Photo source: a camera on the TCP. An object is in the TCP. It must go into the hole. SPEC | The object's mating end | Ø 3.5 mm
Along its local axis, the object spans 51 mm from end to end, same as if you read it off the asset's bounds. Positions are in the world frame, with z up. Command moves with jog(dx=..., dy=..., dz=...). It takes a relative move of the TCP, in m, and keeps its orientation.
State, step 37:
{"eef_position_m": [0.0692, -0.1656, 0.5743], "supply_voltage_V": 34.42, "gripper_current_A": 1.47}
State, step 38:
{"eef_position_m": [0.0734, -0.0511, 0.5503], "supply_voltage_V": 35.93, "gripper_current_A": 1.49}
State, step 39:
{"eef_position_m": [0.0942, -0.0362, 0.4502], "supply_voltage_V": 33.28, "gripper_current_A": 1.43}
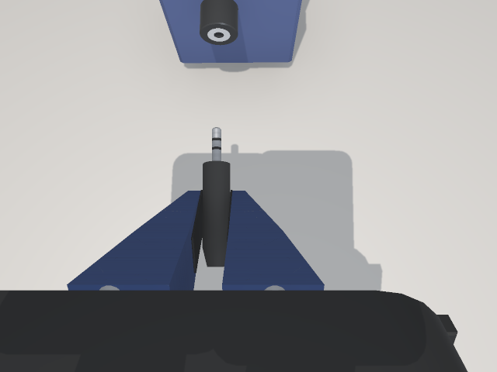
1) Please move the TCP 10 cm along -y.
jog(dx=0.0000, dy=-0.1000, dz=0.0000)
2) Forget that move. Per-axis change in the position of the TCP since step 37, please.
[0.0250, 0.1294, -0.1241]
